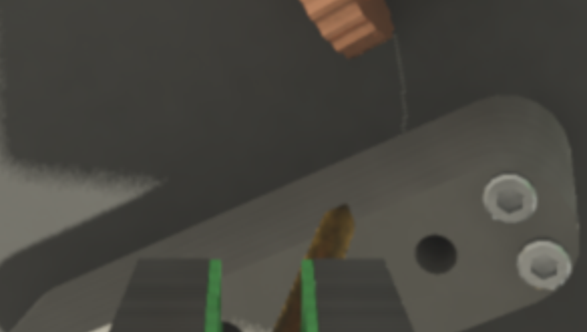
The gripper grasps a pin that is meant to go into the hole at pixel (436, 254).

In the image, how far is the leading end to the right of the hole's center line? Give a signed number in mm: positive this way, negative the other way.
-12
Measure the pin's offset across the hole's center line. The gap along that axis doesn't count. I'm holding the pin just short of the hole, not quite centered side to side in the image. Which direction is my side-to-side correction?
Rightward.
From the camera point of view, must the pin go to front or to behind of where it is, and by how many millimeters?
To behind, 3 mm
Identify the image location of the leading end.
(345, 205)
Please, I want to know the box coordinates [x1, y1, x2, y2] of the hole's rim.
[414, 234, 457, 274]
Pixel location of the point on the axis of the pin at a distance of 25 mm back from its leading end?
(307, 301)
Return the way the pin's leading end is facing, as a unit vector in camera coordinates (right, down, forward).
[0.22, -0.20, 0.95]
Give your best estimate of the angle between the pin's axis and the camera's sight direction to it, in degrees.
23°
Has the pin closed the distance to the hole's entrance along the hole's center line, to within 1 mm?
yes
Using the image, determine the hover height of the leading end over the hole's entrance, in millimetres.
0 mm
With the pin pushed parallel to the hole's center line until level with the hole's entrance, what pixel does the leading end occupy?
(346, 205)
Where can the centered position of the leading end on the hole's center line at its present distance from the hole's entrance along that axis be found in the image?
(436, 255)
